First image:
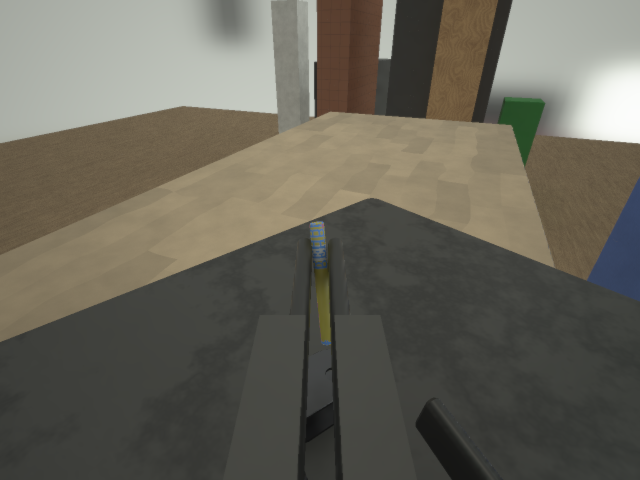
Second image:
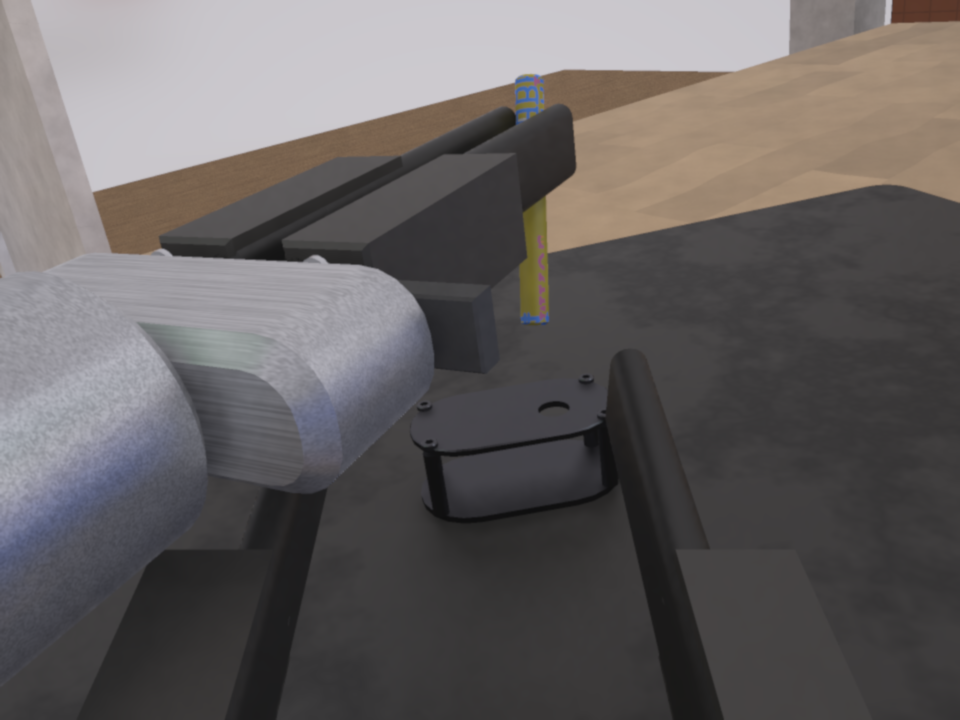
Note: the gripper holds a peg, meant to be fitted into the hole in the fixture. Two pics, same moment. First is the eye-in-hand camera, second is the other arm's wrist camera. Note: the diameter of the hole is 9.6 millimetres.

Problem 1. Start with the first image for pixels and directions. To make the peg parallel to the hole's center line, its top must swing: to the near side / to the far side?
near side
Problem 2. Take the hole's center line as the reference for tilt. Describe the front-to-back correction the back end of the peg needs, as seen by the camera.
Leaning toward the camera
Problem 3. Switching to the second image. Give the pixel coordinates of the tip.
(535, 325)
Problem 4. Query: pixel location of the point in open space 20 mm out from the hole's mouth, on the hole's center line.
(547, 348)
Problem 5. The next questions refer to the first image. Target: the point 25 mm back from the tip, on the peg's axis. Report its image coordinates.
(324, 302)
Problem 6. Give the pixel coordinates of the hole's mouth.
(332, 373)
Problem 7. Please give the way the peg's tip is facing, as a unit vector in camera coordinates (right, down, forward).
[0.10, 0.99, 0.12]
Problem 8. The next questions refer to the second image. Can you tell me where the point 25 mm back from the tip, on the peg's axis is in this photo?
(532, 238)
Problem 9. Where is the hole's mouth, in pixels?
(553, 408)
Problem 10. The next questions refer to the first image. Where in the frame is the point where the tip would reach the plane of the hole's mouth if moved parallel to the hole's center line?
(327, 374)
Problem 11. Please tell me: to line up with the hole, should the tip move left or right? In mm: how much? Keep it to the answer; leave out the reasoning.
3.1 mm right
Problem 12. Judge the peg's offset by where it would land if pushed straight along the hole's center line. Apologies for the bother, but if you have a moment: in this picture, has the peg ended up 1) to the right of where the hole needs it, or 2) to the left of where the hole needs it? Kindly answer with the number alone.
2
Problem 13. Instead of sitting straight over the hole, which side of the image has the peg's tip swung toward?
Right
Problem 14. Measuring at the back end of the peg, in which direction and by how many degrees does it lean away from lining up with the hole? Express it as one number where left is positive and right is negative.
+7°
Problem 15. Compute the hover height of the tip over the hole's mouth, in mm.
27.4
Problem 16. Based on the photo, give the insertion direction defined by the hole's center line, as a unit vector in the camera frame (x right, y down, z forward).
[0.00, 0.86, 0.51]
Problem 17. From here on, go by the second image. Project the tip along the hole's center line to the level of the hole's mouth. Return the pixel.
(543, 407)
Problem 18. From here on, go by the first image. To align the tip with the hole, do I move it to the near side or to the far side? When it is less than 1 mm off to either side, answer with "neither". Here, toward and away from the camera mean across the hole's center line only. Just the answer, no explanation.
neither
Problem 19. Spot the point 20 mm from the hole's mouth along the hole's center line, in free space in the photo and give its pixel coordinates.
(333, 351)
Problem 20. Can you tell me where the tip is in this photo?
(328, 343)
